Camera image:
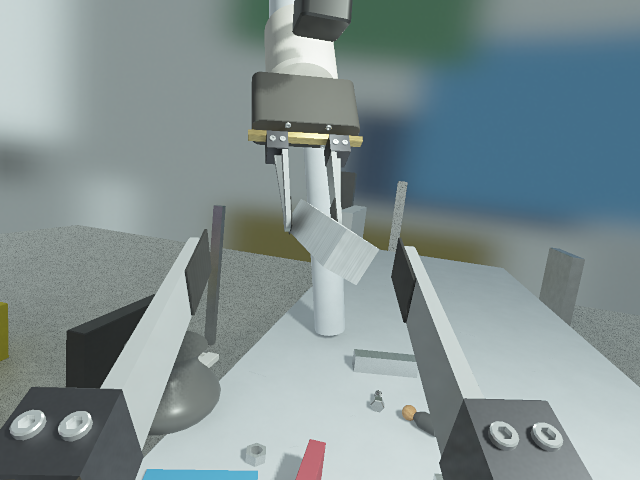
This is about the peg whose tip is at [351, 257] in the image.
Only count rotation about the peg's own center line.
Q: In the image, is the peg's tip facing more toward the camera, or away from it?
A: Toward

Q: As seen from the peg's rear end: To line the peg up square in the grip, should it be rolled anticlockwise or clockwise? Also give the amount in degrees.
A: 30° clockwise

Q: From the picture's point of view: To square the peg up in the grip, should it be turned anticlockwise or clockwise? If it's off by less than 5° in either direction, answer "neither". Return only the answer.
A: Anticlockwise

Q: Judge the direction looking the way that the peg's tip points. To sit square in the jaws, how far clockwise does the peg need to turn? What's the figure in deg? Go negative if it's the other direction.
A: 30
